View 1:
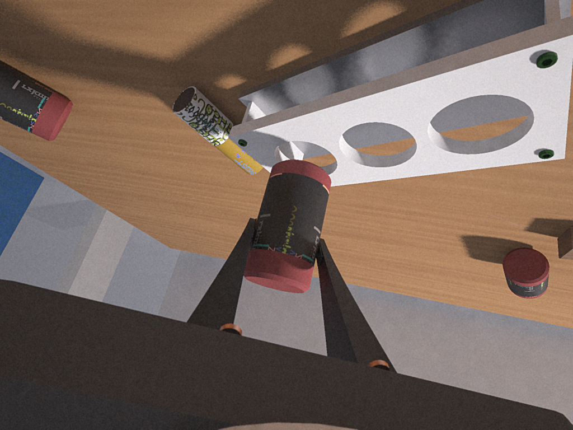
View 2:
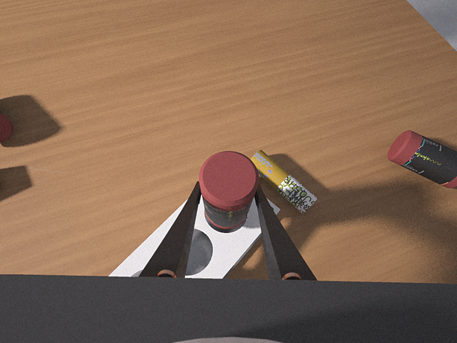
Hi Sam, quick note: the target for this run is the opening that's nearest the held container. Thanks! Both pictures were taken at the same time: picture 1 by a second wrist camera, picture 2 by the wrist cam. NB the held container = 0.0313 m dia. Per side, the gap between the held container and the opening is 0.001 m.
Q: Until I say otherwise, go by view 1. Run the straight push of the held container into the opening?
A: Yes. It's lined up and straight, so push it straight in.
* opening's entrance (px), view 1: (305, 160)
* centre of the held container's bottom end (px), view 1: (301, 174)
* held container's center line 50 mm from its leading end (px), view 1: (278, 268)
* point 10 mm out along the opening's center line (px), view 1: (301, 177)
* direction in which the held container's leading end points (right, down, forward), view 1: [0.23, -0.91, 0.34]
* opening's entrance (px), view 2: (226, 210)
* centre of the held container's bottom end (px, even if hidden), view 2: (226, 207)
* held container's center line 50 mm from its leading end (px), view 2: (228, 181)
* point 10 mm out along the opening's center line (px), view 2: (226, 207)
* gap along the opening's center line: 8.4 mm
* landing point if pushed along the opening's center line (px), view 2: (226, 210)
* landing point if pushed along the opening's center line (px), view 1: (305, 160)
